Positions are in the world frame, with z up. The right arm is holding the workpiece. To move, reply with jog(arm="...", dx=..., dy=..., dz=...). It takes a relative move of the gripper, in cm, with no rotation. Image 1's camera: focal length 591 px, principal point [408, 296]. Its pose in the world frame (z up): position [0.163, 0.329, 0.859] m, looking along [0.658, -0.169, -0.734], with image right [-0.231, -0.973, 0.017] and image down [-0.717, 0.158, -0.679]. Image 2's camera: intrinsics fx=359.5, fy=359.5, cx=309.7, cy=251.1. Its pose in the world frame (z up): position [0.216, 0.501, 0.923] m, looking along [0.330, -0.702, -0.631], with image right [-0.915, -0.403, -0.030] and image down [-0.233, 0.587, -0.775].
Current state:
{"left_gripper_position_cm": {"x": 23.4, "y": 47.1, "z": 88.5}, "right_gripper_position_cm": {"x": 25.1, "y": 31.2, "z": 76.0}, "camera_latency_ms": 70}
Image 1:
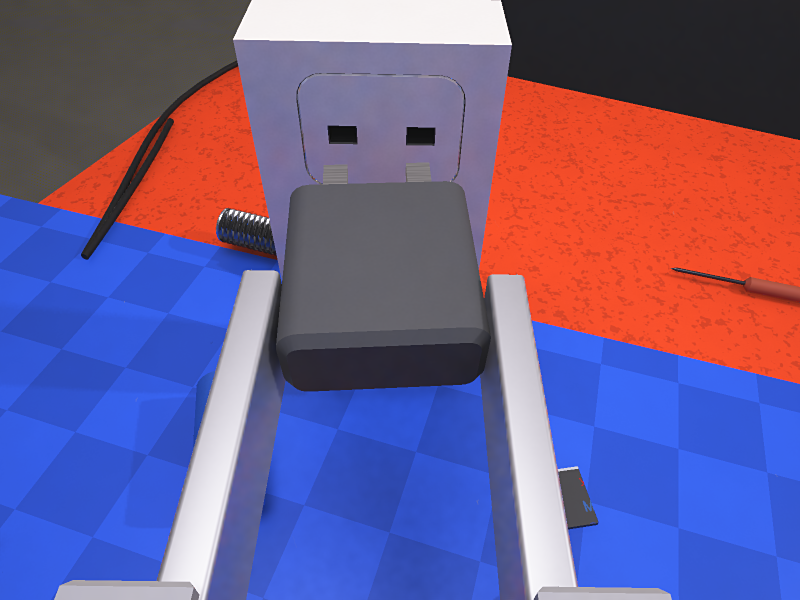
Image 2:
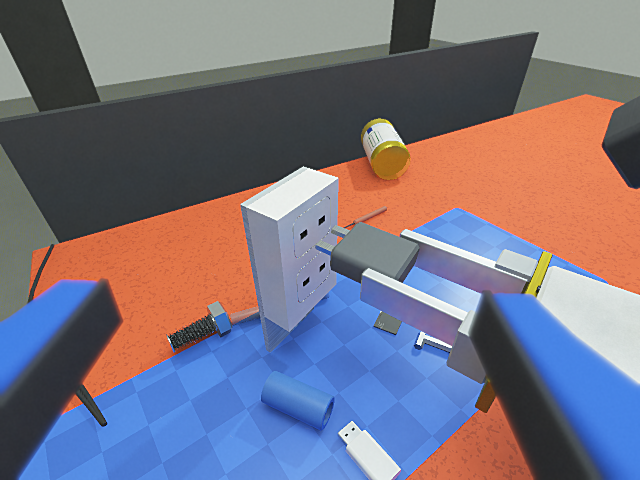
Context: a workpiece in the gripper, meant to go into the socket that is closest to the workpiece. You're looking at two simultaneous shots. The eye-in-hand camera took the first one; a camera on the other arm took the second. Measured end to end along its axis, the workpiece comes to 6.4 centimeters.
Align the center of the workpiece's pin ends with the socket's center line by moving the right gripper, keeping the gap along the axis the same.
jog(arm="right", dx=0.0, dy=-0.1, dz=0.3)
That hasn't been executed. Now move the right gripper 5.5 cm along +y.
jog(arm="right", dx=0.0, dy=5.5, dz=0.0)
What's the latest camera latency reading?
70 ms
